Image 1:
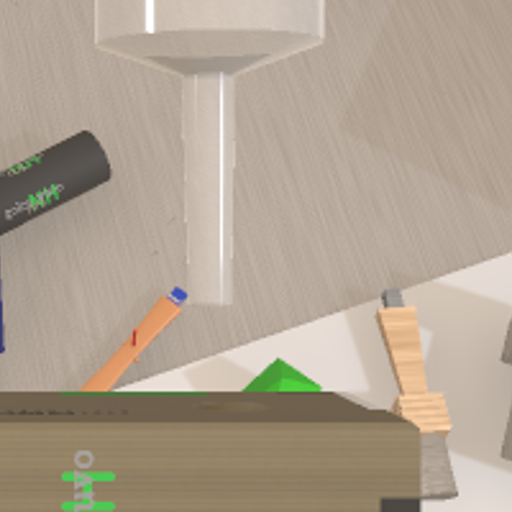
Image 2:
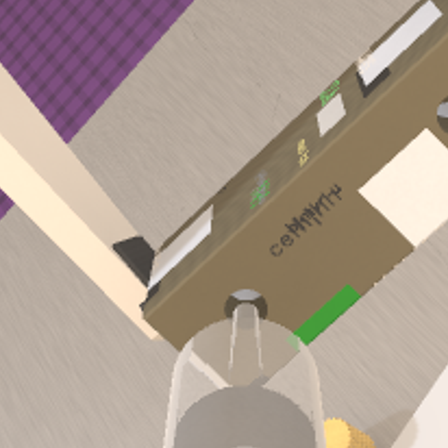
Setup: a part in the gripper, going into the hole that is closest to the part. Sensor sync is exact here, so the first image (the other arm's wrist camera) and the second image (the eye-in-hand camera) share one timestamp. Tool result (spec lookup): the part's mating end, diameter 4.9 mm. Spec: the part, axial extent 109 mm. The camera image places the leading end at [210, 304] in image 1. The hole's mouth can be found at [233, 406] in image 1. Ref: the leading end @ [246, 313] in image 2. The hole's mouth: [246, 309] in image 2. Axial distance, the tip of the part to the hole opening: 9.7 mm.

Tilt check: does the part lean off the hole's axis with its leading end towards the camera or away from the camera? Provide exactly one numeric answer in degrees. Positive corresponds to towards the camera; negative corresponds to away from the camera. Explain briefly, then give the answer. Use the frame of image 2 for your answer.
If it were straight, the part would be seen about 24° from end-on
It's seen about 24° from end-on
Its rear end leans 24 - 24 = 0°
=> 0
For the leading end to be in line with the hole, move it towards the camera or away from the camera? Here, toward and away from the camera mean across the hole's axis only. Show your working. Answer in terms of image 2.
Image 2: leading end at [246, 313], hole at [246, 309]
Image 1: leading end at [210, 304], hole at [233, 406]
Let g be the gap along the axis, d the offset away from image 2's camera, and s the offset to the right in image 2
s ≈ 0.0 mm
In image 2 it looks 0.7 mm out along the axis: 0.41 g + 0.91 d = 0.7
In image 1 it looks 9.3 mm out along the axis: 0.99 g + 0.1 d + 0.07 s = 9.3
Solving: g = 9.8 mm, d = -3.6 mm
=> away
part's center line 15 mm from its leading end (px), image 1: [208, 143]
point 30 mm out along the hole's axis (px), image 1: [230, 90]
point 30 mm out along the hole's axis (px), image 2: [245, 392]
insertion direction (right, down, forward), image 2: [0.01, -0.28, 0.96]
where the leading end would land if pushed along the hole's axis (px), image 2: [246, 290]
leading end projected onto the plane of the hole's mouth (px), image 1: [210, 409]
